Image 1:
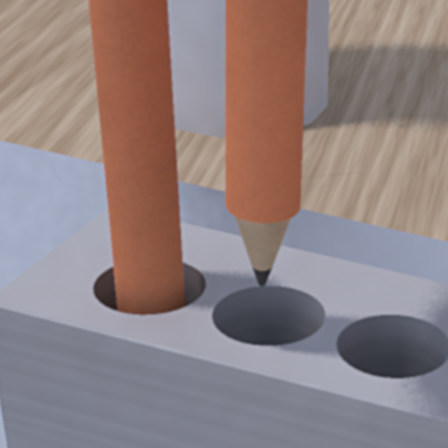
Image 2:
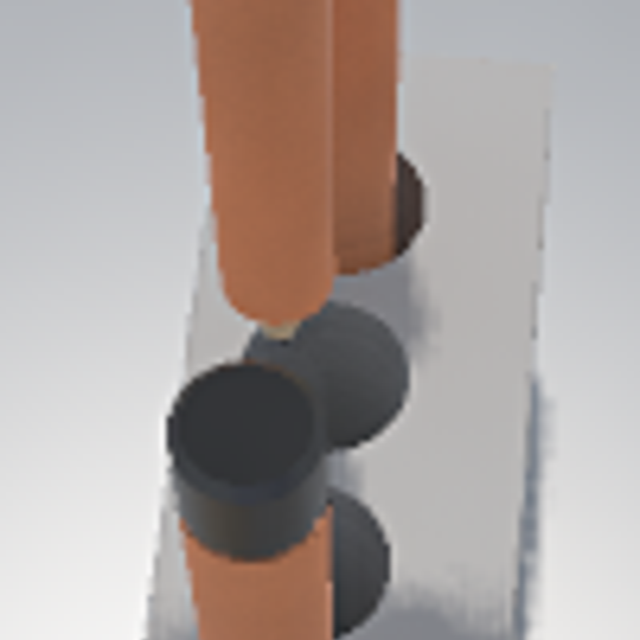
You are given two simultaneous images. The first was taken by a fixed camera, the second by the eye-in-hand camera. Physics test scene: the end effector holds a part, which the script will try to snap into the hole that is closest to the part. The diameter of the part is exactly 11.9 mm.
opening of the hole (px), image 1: (269, 314)
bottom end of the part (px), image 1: (262, 284)
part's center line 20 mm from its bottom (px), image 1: (263, 176)
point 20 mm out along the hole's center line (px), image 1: (267, 212)
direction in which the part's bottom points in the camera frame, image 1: [-0.11, 0.83, 0.55]
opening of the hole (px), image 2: (323, 376)
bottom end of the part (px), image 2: (281, 341)
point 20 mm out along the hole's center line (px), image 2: (321, 284)
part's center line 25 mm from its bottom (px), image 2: (274, 223)
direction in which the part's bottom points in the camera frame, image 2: [0.01, 0.39, 0.92]
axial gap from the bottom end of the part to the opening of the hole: 8.9 mm
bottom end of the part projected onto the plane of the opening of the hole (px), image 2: (283, 380)
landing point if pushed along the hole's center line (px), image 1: (262, 328)

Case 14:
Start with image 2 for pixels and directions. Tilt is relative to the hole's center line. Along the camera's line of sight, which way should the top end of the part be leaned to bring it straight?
Away from the camera

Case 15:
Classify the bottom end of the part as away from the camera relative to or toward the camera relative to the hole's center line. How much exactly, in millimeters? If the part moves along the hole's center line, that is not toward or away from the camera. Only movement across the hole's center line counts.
0.3 mm toward

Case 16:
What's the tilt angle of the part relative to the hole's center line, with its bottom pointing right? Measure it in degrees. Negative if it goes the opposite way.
0
